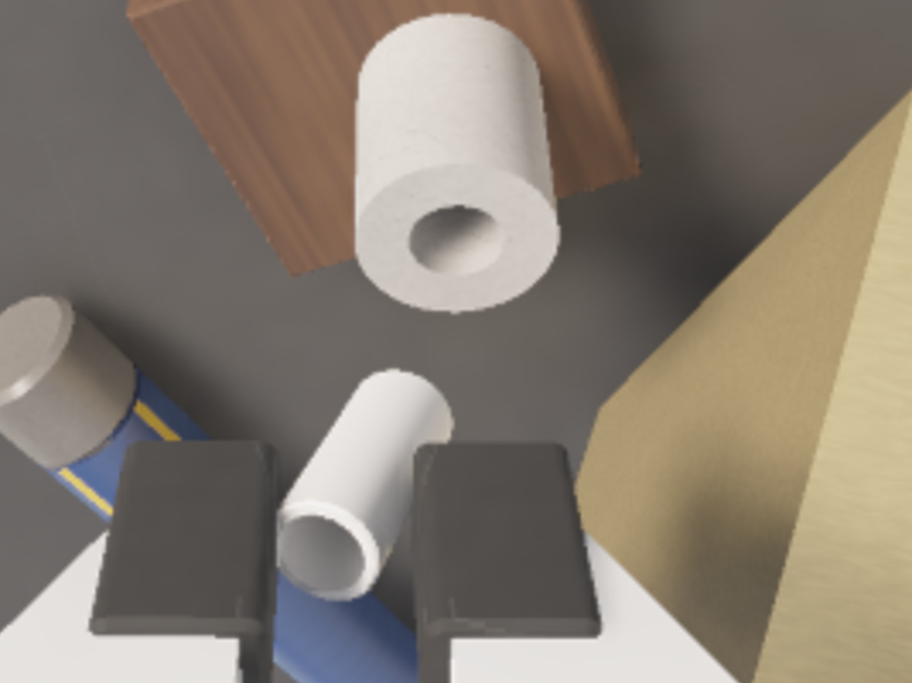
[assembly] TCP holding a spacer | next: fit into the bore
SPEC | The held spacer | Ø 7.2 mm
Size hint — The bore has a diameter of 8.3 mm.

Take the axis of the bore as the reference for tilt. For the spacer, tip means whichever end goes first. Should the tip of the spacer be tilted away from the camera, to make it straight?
No
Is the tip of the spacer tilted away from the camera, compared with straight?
Yes
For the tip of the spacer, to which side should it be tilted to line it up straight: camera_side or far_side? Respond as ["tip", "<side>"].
["tip", "camera_side"]
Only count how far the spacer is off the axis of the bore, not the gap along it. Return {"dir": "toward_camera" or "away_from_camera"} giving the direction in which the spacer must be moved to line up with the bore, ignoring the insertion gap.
{"dir": "away_from_camera"}
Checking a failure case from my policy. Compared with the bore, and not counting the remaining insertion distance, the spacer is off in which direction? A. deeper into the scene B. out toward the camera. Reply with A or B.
B
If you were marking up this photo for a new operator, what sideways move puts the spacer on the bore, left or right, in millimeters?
Right, 4.6 mm
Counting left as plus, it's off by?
4.6 mm
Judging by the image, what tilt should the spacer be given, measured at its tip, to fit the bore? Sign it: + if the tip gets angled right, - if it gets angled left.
-17.0°
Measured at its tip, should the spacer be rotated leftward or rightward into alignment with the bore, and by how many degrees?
Leftward, 17.0°
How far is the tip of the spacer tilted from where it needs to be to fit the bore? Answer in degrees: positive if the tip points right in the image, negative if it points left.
+17.0°
